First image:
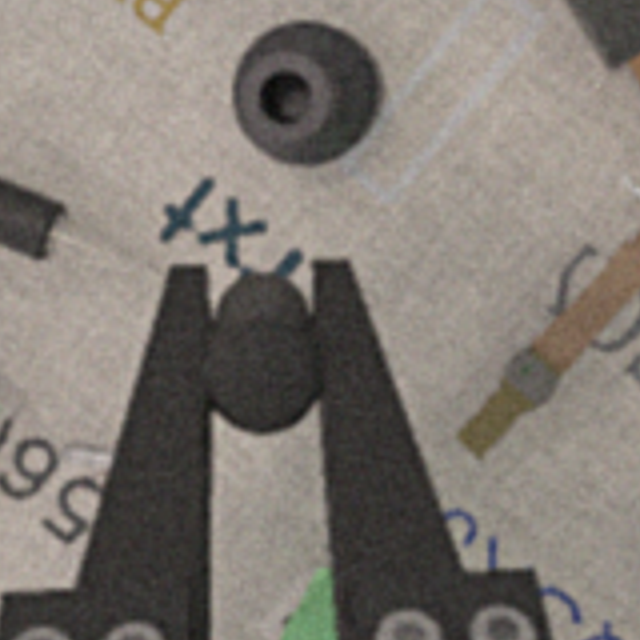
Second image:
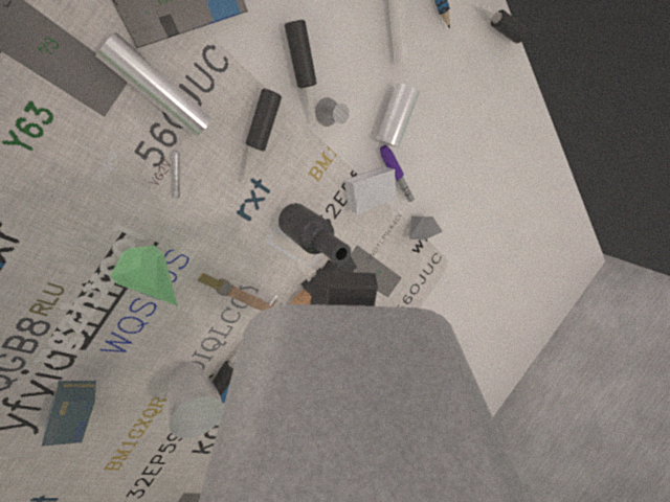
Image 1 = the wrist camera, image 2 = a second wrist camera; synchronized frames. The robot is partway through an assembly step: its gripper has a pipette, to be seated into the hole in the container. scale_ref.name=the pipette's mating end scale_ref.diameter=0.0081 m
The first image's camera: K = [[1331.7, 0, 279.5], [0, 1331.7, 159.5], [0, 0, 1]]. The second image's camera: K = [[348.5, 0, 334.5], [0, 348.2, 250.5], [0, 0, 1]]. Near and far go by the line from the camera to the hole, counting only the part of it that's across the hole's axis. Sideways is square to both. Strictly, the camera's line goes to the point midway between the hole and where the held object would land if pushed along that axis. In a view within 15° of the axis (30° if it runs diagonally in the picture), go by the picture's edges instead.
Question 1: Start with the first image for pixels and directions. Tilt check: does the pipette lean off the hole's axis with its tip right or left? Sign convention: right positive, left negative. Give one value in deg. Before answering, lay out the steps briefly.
Tip at [262, 290]
50 mm back along its center line: [262, 356]
If it were straight, that would be at [210, 359]
The difference has a component of 52.1 px right
At about 8.23 px/mm, that's 52.1 / 8.23 = 6.3 mm
Its back end leans asin(6.3 / 50) = 7° that way, so its tip points left
So: -7
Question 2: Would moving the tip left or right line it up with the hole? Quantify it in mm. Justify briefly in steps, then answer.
Tip at [262, 290], hole at [285, 97]
Gap along the axis ≈ 1.7 mm
Pushed straight in, it lands at [263, 288]
Its miss has a component of 21.8 px left
Scale that way ≈ 6.28 px/mm
Offset = 21.8 / 6.28 = 3.5 mm
So: right, 3.5 mm
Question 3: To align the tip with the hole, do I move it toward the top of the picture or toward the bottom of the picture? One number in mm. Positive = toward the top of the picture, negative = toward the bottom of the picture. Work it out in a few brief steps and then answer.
Tip at [262, 290], hole at [285, 97]
Gap along the axis ≈ 1.7 mm
Pushed straight in, it lands at [263, 288]
Its miss has a component of 191.6 px toward the bottom of the picture
Scale that way ≈ 6.3 px/mm
Offset = 191.6 / 6.3 = 30.4 mm
So: 30.4
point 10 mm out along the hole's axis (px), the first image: [278, 98]
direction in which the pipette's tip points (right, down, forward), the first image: [-0.02, -0.06, 1.00]
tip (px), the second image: [297, 259]
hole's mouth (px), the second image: [341, 253]
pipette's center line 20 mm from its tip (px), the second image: [313, 277]
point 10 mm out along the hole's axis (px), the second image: [350, 260]
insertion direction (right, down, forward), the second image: [-0.50, -0.37, 0.78]
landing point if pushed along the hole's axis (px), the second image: [296, 258]
